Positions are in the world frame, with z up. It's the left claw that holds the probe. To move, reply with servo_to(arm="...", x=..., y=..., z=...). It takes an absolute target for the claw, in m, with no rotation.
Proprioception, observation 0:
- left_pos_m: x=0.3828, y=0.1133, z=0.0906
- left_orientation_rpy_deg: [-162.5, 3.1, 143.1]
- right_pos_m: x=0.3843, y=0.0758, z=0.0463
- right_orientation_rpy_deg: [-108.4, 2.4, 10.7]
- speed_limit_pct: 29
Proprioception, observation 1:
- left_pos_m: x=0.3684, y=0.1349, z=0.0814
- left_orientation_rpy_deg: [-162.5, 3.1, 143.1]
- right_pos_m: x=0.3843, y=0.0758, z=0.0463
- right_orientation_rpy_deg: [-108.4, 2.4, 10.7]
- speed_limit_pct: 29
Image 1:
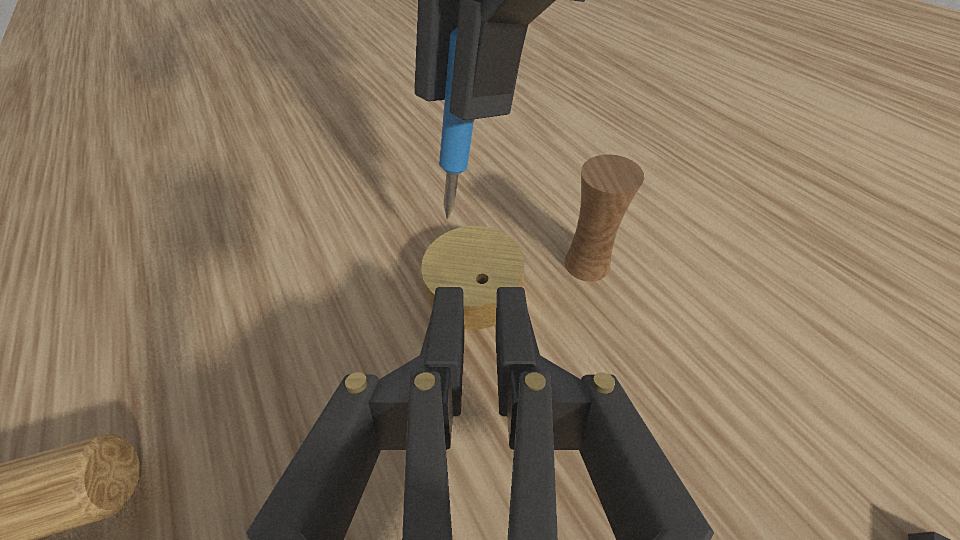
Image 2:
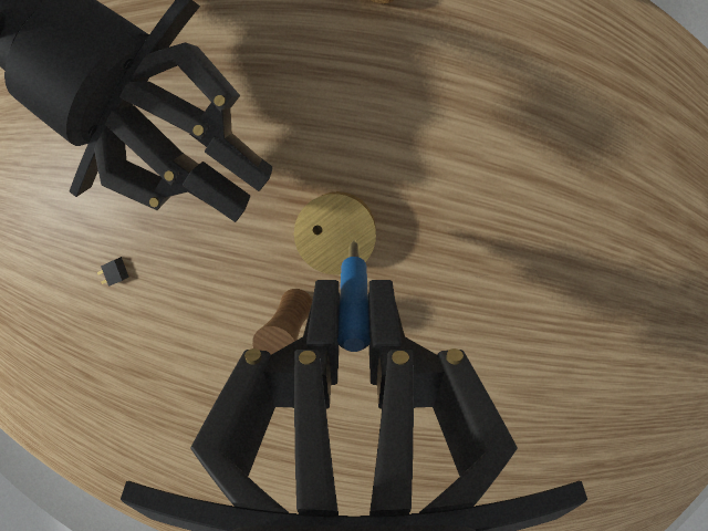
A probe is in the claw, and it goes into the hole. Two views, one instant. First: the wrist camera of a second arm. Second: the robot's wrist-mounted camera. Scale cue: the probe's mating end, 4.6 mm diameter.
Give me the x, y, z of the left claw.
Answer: x=0.3684, y=0.1349, z=0.0814
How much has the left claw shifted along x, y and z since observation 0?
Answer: x=-0.0144, y=0.0216, z=-0.0092
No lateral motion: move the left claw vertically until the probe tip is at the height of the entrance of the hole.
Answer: servo_to(arm="left", x=0.3684, y=0.1349, z=0.0614)
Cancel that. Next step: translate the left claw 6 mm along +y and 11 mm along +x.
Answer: servo_to(arm="left", x=0.3794, y=0.1409, z=0.0814)
